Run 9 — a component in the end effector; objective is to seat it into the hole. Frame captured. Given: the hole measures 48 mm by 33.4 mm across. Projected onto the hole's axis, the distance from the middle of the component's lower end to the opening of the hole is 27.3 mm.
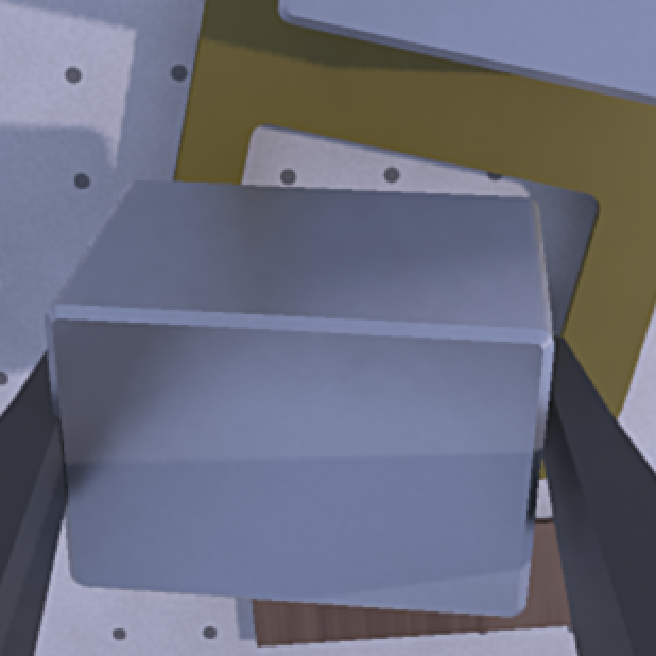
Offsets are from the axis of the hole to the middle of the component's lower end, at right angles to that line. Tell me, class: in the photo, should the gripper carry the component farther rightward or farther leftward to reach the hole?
It should carry it farther rightward.
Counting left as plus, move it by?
-10.3 mm
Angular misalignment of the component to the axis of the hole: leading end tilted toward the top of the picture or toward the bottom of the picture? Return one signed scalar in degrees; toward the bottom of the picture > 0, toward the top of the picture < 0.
-9
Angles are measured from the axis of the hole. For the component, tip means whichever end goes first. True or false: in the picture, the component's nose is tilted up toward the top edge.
True
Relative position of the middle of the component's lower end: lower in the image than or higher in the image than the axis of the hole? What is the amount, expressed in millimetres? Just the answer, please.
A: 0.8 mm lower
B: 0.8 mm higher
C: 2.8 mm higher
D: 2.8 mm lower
C
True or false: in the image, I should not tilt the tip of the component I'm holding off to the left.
False
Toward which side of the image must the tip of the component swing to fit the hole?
Left
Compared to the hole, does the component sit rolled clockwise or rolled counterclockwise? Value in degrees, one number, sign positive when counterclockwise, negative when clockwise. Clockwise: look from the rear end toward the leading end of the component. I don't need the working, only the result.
11
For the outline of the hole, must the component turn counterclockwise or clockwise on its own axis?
Clockwise
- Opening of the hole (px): (401, 278)
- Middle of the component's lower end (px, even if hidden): (328, 315)
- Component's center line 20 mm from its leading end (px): (310, 396)
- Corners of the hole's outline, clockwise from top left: (254, 120), (604, 197), (537, 424), (207, 356)
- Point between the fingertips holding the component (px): (312, 348)
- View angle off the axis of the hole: 15 degrees
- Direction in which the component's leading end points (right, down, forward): [0.10, -0.50, 0.86]
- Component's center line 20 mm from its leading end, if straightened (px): (329, 370)
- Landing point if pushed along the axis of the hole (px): (327, 259)
